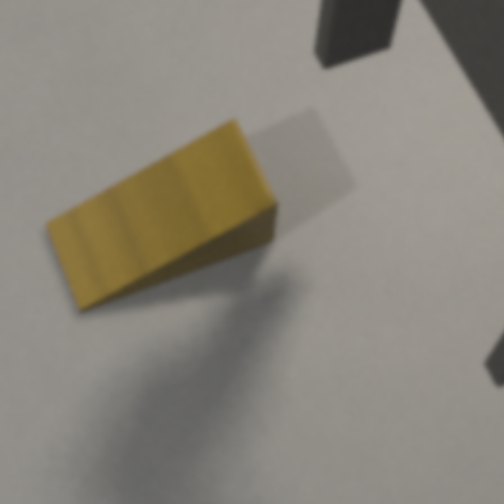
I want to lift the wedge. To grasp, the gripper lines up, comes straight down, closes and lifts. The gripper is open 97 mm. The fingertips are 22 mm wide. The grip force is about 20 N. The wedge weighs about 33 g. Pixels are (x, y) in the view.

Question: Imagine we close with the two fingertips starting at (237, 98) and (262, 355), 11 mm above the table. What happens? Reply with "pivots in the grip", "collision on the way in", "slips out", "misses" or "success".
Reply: success
